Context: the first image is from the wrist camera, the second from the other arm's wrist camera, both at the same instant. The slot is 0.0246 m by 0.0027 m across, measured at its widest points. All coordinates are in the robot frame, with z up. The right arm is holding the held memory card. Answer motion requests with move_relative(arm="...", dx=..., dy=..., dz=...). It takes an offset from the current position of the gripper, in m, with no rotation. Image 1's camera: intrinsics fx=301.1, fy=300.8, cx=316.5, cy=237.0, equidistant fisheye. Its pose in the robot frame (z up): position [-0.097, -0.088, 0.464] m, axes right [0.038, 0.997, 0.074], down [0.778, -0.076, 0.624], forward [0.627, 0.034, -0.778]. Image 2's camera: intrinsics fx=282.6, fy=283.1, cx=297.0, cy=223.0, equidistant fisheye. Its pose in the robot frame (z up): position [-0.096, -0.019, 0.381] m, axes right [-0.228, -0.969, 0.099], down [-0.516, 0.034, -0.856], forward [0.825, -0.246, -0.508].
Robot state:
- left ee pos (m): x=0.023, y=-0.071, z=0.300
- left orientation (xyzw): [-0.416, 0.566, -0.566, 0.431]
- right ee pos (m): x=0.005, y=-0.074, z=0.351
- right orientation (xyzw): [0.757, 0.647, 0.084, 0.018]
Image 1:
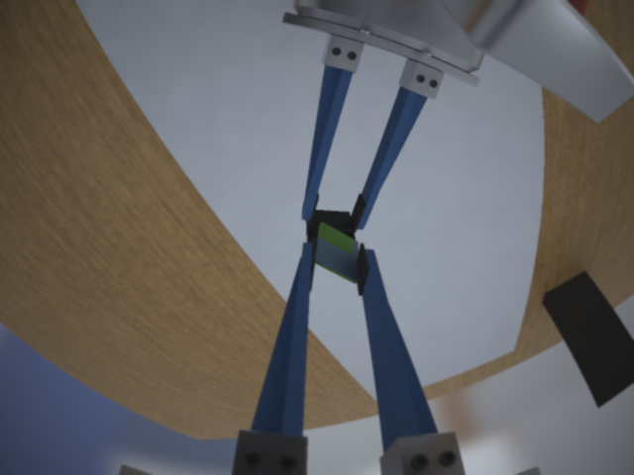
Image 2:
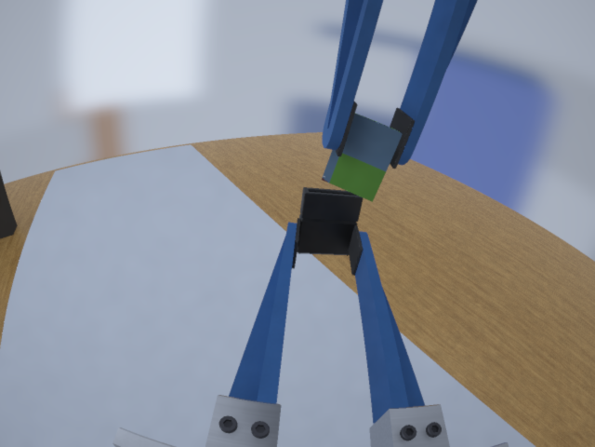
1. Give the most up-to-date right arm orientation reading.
[0.757, 0.647, 0.084, 0.018]

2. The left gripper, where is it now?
x=0.023, y=-0.071, z=0.300

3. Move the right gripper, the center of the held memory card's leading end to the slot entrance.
move_relative(arm="right", dx=0.021, dy=-0.003, dz=-0.011)
